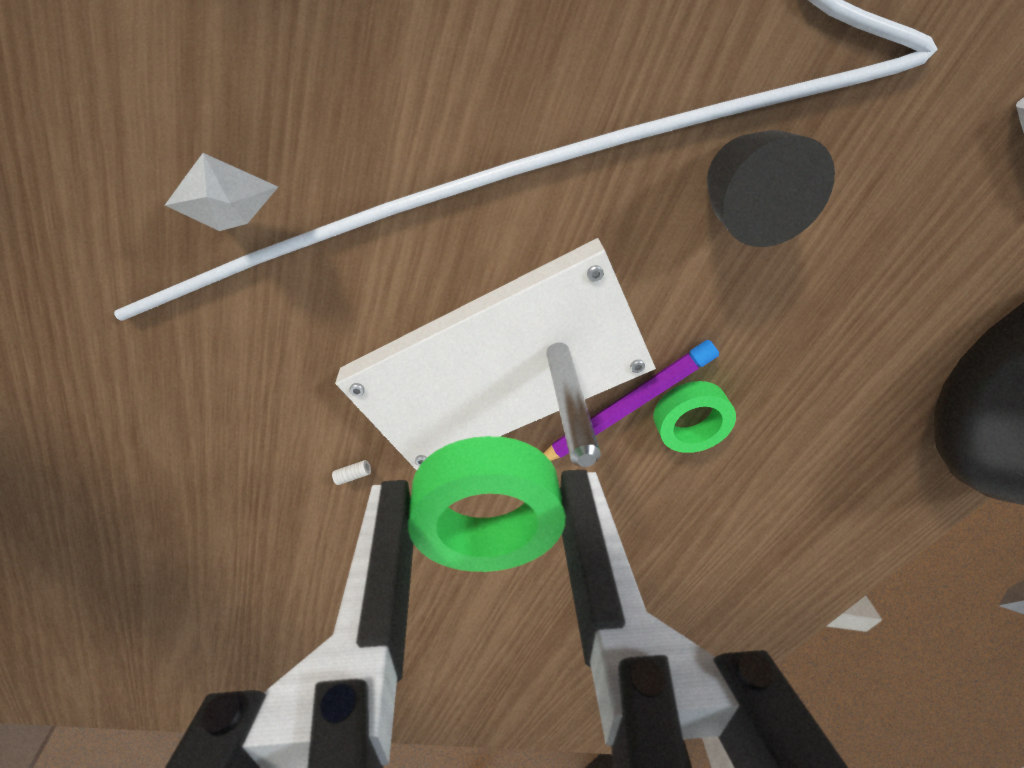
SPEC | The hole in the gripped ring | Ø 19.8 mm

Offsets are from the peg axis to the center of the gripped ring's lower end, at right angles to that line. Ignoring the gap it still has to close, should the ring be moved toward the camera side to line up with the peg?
No
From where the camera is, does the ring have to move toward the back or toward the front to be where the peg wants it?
back
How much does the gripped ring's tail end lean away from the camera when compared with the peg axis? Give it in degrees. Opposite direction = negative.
+1
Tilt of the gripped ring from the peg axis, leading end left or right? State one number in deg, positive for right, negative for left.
0
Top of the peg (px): (586, 460)
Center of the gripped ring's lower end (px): (485, 487)
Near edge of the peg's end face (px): (586, 453)
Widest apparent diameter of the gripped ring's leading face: 145 px
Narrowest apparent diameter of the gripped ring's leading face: 96 px
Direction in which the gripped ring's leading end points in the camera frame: [-0.07, -0.60, 0.80]
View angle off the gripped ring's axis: 50°
